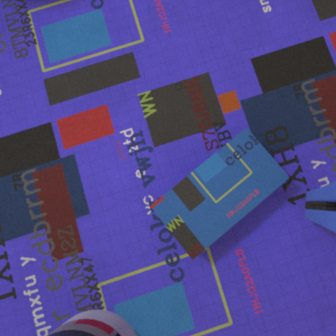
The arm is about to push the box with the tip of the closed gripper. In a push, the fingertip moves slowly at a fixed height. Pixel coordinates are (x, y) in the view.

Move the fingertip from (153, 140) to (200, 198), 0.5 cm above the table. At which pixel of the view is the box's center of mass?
(221, 192)

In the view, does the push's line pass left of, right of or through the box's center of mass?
Left of it

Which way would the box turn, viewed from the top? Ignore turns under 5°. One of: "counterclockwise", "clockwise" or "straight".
counterclockwise
